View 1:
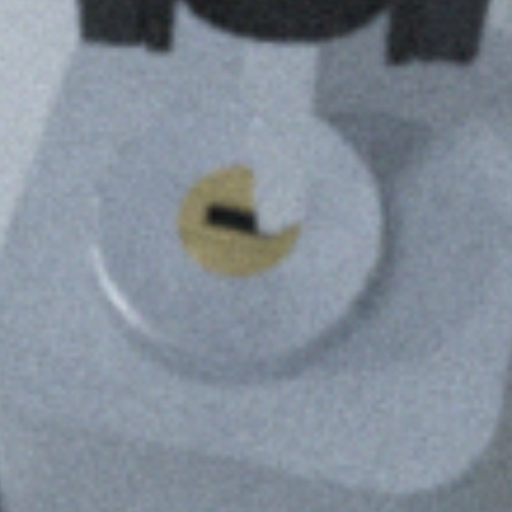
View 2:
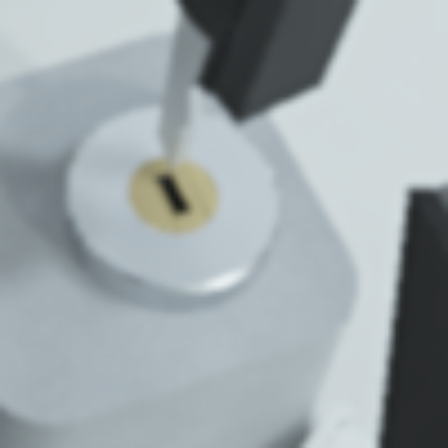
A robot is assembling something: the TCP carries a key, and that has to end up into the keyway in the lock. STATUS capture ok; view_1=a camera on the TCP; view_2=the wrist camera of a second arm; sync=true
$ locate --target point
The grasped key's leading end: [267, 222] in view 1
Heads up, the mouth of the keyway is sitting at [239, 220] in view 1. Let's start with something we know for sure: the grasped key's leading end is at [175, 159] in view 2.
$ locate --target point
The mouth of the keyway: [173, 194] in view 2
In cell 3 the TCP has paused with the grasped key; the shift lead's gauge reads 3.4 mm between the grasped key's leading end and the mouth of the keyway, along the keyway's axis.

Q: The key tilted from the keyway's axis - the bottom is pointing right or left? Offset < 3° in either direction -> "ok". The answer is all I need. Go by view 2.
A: ok

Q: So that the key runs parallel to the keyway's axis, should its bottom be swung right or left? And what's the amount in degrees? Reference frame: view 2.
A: left, 1°

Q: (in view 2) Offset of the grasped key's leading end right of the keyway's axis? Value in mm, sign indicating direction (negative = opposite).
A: -0.8

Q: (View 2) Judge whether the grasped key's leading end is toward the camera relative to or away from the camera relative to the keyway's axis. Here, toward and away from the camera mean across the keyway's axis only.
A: away

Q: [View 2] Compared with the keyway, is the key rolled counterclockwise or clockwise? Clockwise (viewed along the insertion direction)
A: counterclockwise
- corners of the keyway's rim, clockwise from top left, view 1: [209, 201], [275, 215], [268, 239], [202, 224]
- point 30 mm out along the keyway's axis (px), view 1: [245, 56]
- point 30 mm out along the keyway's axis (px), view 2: [202, 69]
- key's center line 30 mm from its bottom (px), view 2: [199, 32]
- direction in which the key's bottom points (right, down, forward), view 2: [0.04, 0.60, 0.80]
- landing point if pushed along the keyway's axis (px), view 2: [172, 172]
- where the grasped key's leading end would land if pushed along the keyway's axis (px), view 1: [266, 239]

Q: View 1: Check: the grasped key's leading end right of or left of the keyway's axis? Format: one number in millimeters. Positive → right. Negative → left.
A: +2.9
